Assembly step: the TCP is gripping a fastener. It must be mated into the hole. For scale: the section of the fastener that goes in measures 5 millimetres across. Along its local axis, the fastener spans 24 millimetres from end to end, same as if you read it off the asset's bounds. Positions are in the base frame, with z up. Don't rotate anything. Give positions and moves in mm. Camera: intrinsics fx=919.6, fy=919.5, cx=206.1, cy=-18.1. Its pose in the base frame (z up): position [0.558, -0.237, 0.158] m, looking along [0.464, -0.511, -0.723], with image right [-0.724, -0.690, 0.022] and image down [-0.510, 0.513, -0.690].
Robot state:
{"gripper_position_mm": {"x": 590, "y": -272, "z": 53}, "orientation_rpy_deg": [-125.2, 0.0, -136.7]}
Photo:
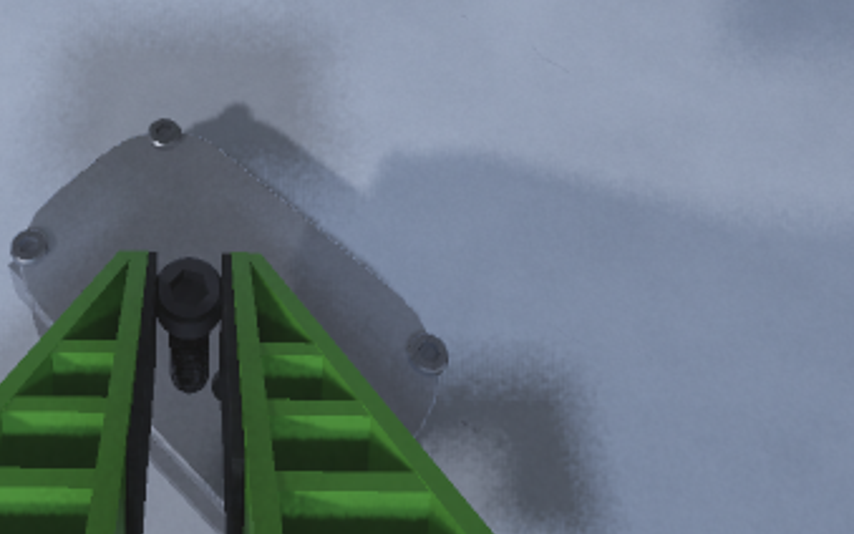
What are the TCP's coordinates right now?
{"x": 590, "y": -272, "z": 53}

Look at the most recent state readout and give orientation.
[-125.2, 0.0, -136.7]

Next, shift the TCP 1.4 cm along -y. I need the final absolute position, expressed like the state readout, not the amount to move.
{"x": 590, "y": -286, "z": 53}
